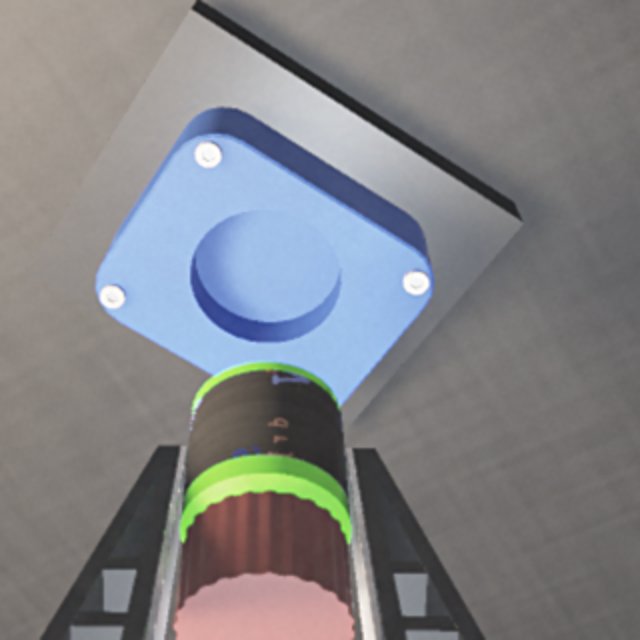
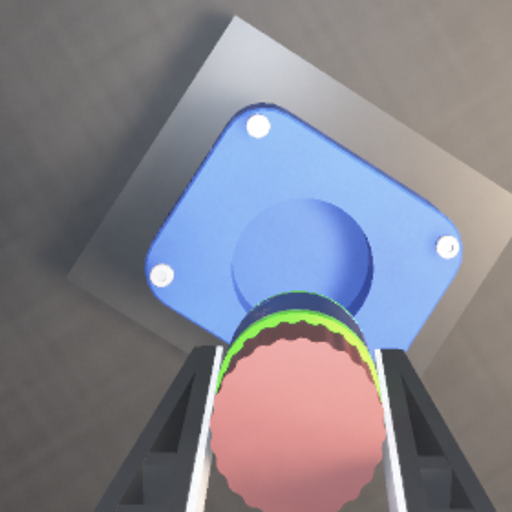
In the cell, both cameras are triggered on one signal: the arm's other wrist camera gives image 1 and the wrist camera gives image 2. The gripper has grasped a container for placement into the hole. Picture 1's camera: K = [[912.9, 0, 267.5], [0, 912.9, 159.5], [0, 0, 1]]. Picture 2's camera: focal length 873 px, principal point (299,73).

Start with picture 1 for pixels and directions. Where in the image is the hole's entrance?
(265,278)
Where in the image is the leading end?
(267,407)
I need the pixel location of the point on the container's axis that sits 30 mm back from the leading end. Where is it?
(265,579)
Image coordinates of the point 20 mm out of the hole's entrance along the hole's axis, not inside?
(258,332)
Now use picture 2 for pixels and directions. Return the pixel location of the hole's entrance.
(302,268)
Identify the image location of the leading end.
(298,359)
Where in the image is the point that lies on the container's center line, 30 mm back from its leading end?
(297,412)
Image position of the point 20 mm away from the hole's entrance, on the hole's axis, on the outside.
(308,295)
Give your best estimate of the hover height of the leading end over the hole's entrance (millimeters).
45.8 mm
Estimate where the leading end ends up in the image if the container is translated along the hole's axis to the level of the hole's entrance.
(288,282)
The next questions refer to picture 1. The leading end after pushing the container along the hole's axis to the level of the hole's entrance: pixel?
(281,266)
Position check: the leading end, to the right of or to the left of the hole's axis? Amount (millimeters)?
right, 2.9 mm
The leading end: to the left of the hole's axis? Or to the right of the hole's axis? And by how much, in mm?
right, 2.9 mm
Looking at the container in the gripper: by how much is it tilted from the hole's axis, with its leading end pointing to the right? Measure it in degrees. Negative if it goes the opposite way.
-4
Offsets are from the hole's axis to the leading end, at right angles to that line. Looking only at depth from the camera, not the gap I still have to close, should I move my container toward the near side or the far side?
Toward the far side.
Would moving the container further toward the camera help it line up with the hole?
No
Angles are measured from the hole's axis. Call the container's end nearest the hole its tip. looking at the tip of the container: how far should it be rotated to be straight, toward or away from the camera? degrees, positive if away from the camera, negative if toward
+7°
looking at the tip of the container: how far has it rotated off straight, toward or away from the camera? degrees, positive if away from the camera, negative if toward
-7°
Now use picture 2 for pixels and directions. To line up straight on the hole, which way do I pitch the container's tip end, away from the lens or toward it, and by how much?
Toward the lens, 8°
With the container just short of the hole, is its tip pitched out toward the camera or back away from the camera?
Back away from the camera
